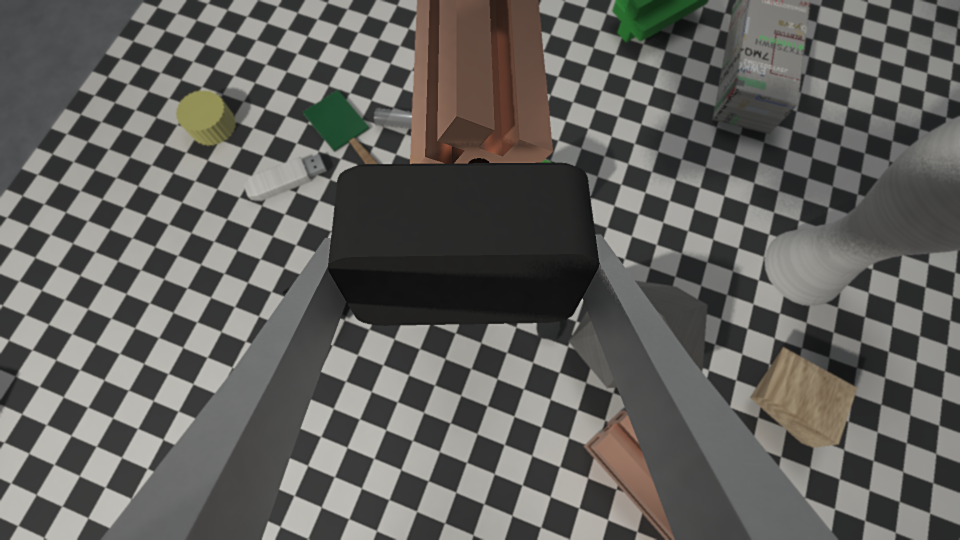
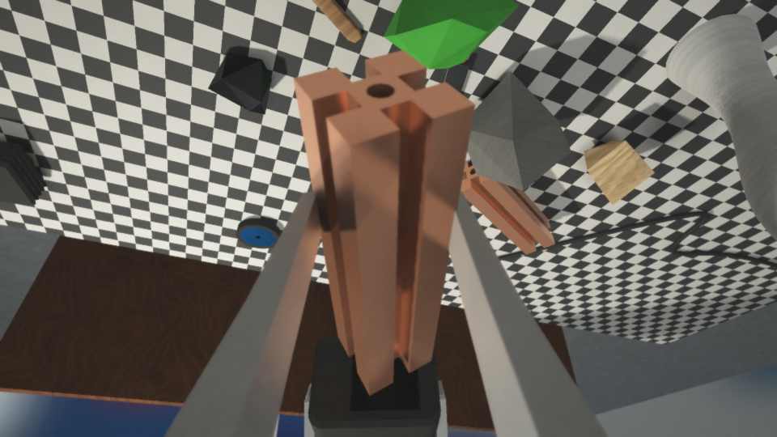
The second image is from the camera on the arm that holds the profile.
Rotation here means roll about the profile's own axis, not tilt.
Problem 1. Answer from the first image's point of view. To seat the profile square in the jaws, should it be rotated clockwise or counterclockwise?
Counterclockwise
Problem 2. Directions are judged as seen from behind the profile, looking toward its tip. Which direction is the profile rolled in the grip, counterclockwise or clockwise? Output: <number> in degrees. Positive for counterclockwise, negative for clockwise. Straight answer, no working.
29
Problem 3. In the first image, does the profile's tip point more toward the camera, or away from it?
Toward
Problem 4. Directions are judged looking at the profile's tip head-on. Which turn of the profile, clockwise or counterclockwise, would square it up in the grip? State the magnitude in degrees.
Counterclockwise, 29°
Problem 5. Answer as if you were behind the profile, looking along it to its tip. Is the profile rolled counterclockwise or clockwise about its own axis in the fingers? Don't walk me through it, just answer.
Counterclockwise
